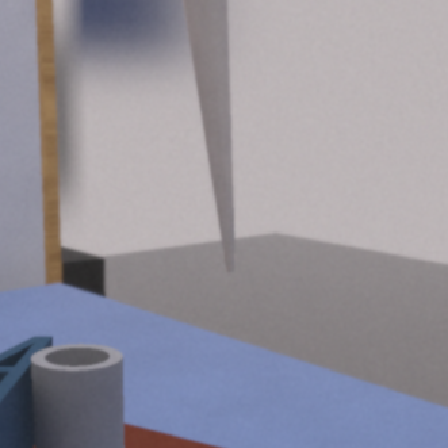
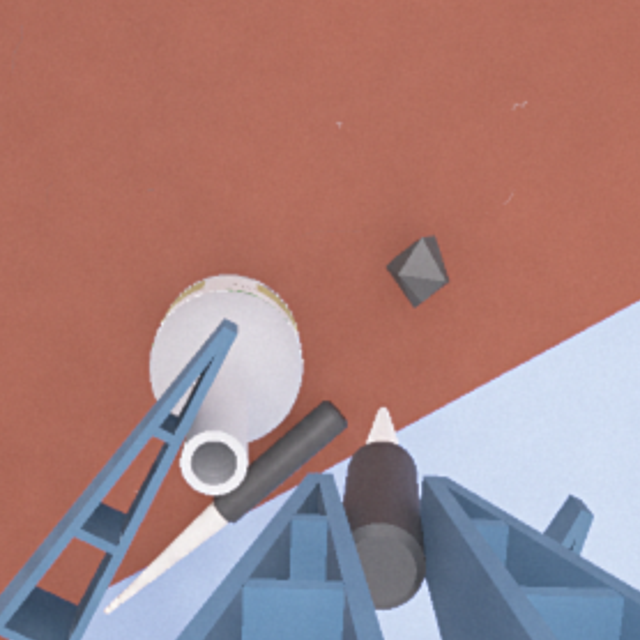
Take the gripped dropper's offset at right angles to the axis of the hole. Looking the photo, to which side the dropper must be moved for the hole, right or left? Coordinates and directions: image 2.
Left
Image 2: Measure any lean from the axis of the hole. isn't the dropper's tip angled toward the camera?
no
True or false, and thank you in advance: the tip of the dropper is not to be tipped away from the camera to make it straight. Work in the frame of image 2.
True
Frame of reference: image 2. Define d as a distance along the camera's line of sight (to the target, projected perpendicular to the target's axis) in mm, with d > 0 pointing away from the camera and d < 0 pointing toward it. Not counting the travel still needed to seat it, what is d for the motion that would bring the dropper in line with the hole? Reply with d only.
8
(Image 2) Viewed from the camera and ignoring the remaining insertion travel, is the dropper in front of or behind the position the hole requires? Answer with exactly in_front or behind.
in_front
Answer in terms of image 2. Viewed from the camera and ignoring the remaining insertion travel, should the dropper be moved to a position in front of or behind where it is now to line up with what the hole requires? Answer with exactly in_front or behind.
behind
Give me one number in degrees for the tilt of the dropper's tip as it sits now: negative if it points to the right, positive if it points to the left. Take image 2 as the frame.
-5°
